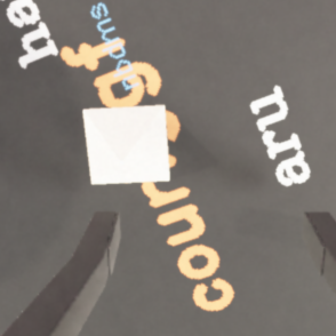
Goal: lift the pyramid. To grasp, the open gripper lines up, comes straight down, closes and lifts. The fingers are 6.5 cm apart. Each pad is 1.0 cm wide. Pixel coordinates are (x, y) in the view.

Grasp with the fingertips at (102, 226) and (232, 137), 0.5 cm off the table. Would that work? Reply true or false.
false
